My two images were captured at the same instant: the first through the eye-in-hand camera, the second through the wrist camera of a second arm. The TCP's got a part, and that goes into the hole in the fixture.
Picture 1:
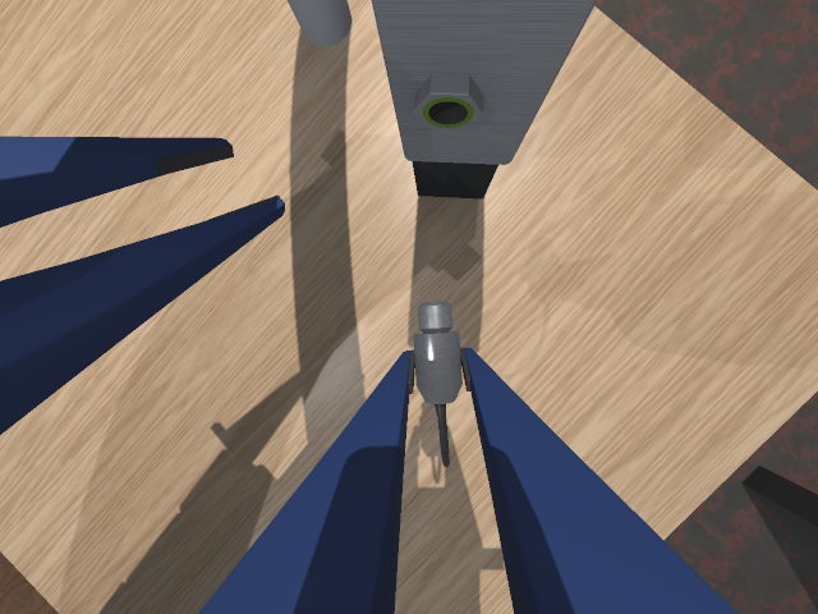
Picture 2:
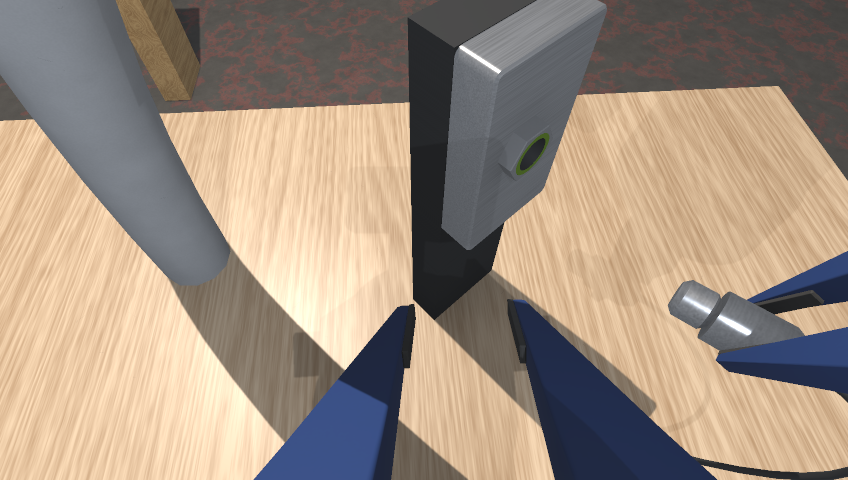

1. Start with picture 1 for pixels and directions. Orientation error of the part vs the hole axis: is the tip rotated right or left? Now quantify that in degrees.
8° left
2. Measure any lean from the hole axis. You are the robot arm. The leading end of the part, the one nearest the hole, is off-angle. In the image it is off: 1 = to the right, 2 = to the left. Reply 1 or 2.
2
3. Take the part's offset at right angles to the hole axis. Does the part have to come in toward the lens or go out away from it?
in
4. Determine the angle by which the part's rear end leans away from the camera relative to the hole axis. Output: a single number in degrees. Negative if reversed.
-4
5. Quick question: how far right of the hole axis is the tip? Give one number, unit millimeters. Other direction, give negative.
0.0
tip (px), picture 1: (434,301)
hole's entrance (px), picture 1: (448,113)
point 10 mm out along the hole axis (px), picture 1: (446,139)
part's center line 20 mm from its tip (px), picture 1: (436,346)
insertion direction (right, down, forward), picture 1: [0.07, -1.00, -0.01]
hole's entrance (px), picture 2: (532,154)
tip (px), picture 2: (675,293)
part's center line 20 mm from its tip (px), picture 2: (730,324)
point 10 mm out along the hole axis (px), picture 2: (552,168)
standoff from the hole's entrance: 73.7 mm
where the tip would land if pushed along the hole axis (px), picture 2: (524,180)
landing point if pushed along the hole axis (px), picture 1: (446,135)
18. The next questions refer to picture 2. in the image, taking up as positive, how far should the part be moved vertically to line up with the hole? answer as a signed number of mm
+10.5 mm
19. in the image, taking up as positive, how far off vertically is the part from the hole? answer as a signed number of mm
-10.5 mm
